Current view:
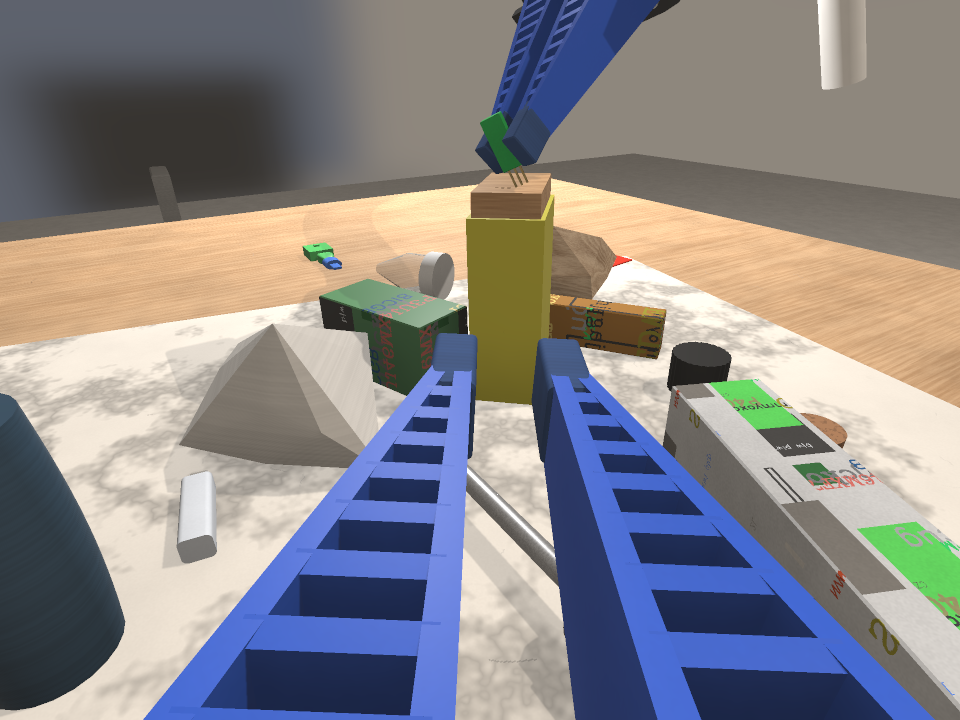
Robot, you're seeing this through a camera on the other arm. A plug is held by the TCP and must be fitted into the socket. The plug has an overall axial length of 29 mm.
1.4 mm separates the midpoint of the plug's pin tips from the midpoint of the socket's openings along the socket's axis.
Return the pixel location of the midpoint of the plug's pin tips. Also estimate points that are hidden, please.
(522, 184)
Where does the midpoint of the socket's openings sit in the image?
(502, 187)
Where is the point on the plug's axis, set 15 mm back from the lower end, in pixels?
(506, 150)
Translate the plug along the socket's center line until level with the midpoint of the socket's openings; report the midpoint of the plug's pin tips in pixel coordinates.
(522, 188)
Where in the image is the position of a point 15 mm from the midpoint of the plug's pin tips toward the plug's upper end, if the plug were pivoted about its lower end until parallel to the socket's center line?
(522, 145)
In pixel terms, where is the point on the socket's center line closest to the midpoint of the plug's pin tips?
(502, 184)
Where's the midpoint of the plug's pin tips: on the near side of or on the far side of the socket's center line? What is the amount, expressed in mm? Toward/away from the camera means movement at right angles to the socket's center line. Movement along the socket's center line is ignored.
Hard to tell from this view: probably between 8 mm to the near side and 2 mm to the far side. I'd look again from closer, or from another side.
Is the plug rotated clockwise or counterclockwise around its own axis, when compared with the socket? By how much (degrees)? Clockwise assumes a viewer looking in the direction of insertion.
Can't tell exactly from this view: probably between 16.0° clockwise and 17.0° counterclockwise. I'd look again from closer, or from another side.
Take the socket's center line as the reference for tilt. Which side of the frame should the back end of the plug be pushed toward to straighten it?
Right
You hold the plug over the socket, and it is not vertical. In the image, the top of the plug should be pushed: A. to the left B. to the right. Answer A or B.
B
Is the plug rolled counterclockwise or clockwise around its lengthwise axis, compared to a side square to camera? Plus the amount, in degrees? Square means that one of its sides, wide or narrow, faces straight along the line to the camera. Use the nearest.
Unclear from this view: somewhere between 24.0° clockwise and 9.0° counterclockwise. I'd look again from closer, or from another side.
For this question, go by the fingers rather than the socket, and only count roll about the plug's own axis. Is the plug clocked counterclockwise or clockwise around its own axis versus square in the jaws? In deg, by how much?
Can't tell exactly from this view: somewhere between 12.0° counterclockwise and 46.0° counterclockwise. A closer look or another angle would help.
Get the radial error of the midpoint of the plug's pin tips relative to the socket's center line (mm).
8
